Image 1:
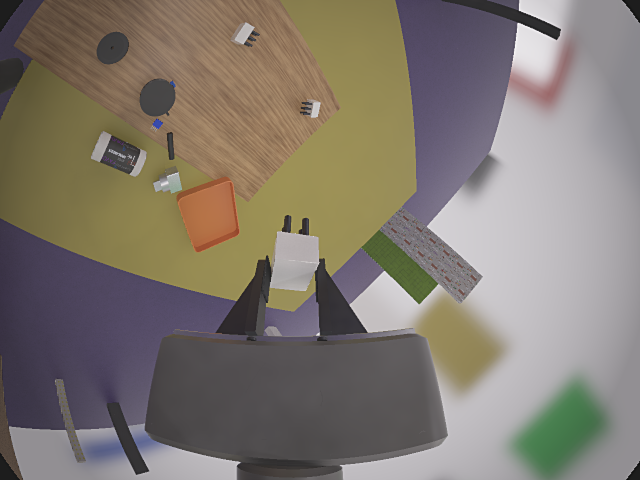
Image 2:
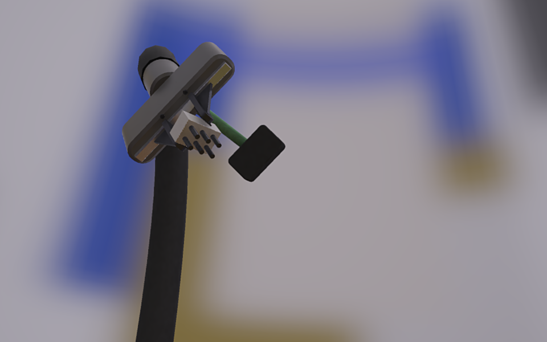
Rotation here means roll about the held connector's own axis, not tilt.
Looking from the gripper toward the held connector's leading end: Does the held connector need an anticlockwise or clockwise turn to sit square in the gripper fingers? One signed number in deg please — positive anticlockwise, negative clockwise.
14.8
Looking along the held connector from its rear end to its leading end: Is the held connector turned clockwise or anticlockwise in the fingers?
Clockwise
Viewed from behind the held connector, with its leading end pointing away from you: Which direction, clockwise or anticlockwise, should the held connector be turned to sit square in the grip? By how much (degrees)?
Anticlockwise, 14.8°
